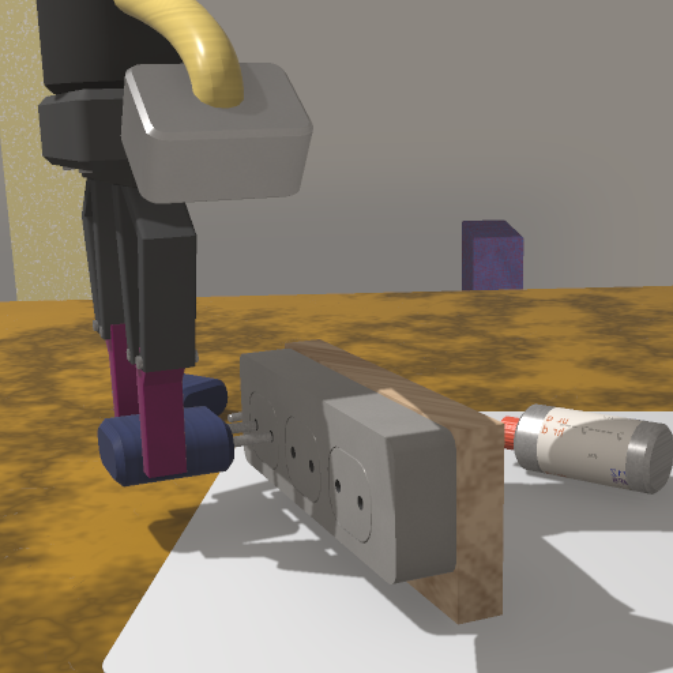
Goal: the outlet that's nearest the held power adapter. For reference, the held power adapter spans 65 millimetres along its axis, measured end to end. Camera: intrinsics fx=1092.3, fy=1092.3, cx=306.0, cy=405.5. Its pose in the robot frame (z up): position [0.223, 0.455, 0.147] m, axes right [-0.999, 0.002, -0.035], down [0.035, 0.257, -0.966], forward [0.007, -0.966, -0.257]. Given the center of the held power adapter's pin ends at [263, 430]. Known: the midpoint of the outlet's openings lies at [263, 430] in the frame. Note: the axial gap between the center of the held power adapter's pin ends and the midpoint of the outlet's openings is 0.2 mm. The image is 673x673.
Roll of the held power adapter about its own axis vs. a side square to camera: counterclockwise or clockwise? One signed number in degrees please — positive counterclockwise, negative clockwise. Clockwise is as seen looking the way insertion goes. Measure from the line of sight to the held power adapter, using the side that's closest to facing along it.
-17

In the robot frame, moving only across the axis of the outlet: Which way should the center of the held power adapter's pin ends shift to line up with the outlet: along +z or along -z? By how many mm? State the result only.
0.2 mm +z

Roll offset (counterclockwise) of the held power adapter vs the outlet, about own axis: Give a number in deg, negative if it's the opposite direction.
0

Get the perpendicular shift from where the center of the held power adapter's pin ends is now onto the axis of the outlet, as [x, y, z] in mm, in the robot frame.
[0.0, 0.0, 0.2]

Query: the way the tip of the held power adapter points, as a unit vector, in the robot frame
[-0.93, -0.36, 0.00]

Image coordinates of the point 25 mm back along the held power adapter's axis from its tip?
[205, 439]

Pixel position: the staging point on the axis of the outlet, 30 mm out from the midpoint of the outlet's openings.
[193, 440]

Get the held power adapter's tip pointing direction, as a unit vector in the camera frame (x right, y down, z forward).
[0.93, -0.13, 0.35]

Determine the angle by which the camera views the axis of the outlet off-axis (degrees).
72

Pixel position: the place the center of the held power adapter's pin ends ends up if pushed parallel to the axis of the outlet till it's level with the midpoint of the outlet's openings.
[263, 430]

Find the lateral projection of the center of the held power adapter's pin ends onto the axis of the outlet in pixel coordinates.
[263, 430]
